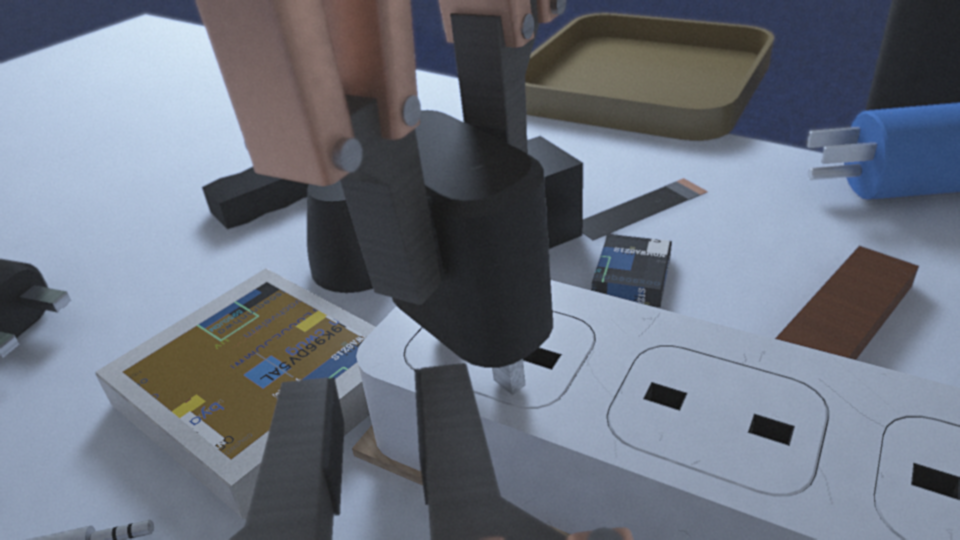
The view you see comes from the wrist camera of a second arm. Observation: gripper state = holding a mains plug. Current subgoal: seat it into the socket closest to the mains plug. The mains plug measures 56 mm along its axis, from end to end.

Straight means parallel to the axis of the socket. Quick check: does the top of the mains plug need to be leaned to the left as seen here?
No.

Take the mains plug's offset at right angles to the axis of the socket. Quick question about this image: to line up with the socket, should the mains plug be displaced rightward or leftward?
It should be displaced rightward.

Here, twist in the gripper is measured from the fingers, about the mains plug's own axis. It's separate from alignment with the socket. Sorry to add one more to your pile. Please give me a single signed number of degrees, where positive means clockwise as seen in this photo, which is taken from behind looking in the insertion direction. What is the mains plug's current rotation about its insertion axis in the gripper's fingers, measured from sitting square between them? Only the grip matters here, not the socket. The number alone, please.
21

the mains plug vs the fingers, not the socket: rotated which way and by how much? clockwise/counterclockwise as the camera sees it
clockwise, 21°

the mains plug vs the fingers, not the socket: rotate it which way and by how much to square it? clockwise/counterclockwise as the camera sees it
counterclockwise, 21°

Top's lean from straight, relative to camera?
4° toward the camera.

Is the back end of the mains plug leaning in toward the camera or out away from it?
toward

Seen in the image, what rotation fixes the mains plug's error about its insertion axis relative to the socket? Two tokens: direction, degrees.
anticlockwise 21

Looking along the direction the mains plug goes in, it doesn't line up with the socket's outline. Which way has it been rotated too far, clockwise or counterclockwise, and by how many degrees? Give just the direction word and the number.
clockwise 21

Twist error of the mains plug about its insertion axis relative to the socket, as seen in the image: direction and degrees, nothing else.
clockwise 21°

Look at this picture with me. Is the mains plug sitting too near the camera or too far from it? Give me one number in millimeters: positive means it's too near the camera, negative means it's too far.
+5.6 mm

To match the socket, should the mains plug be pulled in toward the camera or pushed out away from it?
Pushed out
